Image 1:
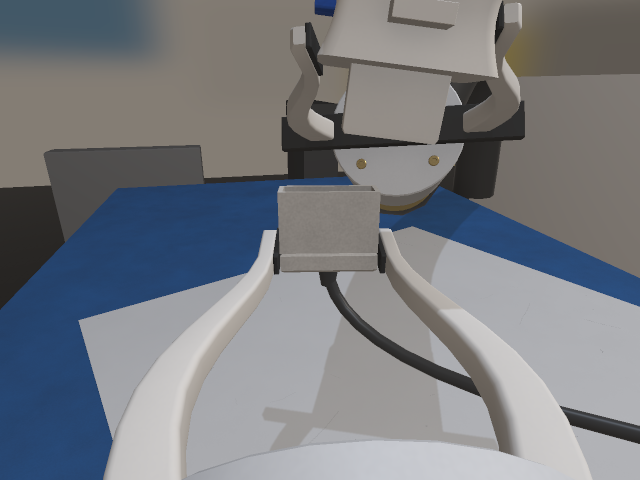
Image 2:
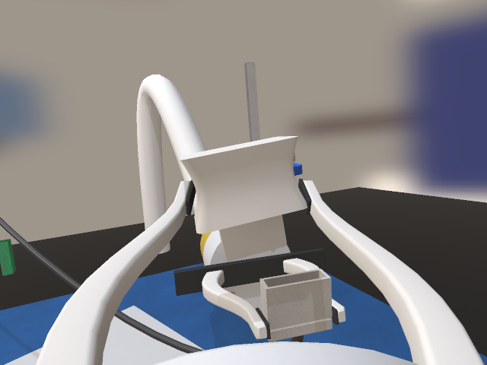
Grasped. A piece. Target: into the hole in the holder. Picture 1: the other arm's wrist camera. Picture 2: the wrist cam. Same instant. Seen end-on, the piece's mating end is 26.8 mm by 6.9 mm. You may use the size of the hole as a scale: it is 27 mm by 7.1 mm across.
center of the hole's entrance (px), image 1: (328, 188)
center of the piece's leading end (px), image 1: (387, 138)
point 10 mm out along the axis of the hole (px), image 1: (328, 154)
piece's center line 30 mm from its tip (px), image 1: (408, 20)
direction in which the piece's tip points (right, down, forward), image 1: [-0.12, 0.94, 0.33]
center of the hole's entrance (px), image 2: (295, 278)
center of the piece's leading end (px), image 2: (255, 250)
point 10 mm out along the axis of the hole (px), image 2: (294, 256)
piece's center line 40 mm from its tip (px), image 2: (237, 159)
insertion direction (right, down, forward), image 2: [0.07, 0.99, 0.15]
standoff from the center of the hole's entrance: 1.48 cm
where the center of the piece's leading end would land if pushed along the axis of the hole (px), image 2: (257, 283)
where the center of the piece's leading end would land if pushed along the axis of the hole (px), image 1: (385, 189)
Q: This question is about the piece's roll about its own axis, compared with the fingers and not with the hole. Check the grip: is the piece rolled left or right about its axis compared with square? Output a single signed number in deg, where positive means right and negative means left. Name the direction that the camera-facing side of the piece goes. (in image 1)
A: +10
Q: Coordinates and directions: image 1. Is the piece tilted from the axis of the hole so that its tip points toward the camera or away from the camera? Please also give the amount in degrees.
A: toward, 1°
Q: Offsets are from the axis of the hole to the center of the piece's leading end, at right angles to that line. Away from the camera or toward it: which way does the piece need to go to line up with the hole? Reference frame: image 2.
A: away
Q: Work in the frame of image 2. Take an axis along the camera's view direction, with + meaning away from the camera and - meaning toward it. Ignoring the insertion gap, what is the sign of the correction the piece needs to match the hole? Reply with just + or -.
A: +
